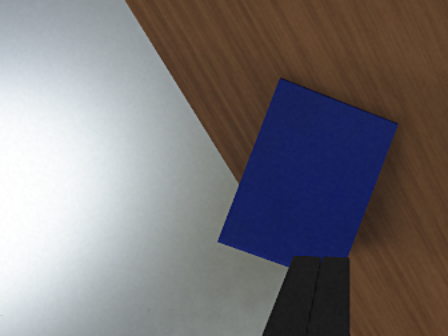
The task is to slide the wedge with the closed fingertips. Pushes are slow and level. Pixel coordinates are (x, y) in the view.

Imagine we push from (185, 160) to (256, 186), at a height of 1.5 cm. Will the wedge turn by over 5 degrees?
No
